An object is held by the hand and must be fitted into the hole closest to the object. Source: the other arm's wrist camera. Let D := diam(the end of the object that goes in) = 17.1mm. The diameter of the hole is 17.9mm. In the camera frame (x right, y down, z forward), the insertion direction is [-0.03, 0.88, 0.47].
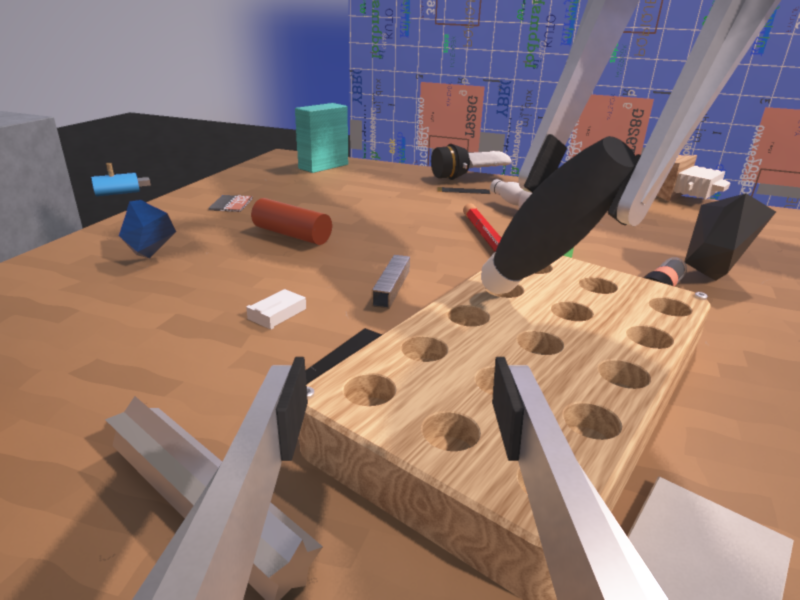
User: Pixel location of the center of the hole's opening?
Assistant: [504, 288]

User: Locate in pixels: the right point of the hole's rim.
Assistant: [523, 290]

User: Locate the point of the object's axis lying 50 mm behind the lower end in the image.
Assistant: [559, 213]

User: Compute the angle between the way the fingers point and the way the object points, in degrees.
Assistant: 44°

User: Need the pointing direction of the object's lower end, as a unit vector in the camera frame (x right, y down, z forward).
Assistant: [-0.38, 0.50, 0.78]

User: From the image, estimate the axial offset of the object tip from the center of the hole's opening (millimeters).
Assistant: 6 mm

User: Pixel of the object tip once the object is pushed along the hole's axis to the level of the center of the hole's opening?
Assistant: [492, 293]

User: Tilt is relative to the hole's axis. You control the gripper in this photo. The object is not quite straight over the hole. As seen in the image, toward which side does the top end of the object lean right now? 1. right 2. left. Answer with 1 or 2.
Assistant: 1

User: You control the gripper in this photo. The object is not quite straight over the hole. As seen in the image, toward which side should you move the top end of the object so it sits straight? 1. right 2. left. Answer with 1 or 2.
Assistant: 2

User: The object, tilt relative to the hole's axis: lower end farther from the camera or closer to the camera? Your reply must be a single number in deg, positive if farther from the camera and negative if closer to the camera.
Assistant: 24

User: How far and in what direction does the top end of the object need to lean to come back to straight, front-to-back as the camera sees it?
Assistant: 24° away from the camera

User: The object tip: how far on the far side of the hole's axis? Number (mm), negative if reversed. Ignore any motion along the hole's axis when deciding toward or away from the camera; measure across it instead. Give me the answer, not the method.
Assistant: -6

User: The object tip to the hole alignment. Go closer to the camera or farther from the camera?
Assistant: Farther
